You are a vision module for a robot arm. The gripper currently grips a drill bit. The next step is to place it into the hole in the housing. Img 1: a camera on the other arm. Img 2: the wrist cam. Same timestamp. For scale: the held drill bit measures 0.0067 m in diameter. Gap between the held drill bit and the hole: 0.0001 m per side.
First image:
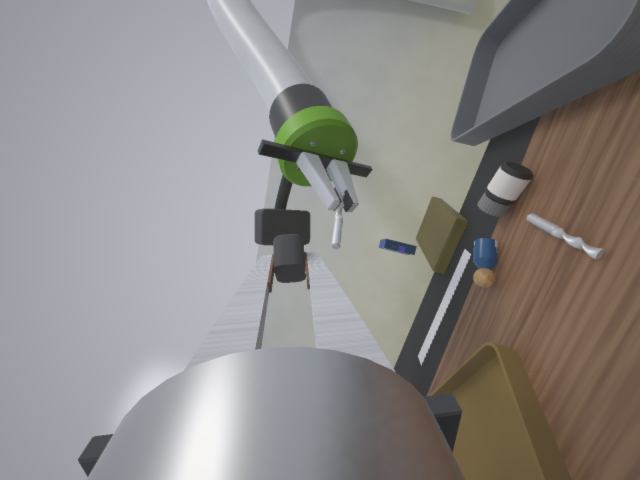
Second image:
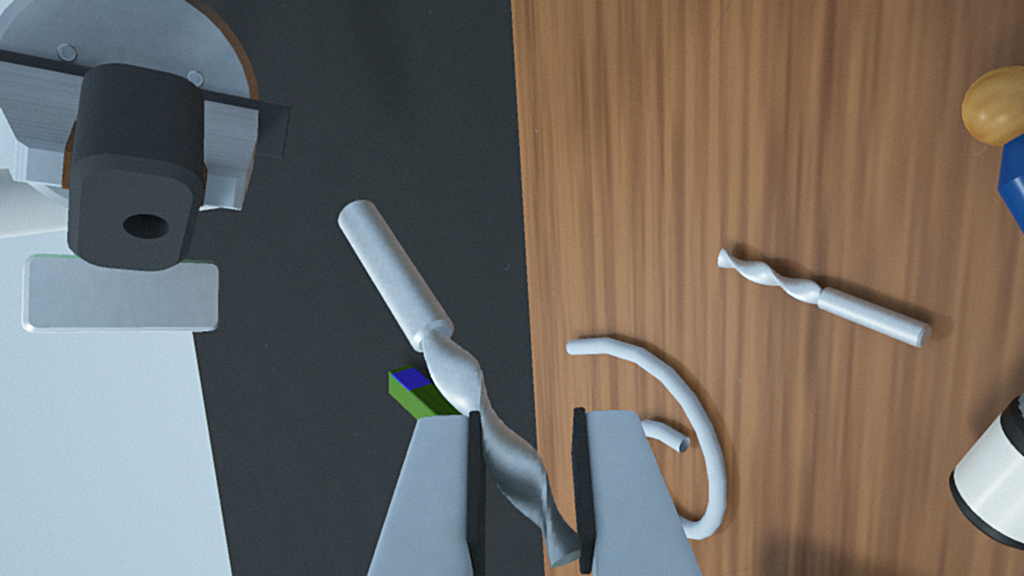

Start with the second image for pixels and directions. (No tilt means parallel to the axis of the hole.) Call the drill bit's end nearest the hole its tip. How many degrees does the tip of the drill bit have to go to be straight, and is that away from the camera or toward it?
13°, toward the camera
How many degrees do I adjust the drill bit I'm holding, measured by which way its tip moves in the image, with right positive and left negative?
16°
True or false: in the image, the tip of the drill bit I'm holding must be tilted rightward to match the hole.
True
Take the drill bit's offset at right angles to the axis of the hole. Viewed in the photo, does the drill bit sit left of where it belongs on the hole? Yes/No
No
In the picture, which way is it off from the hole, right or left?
right
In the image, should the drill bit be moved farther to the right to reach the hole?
No
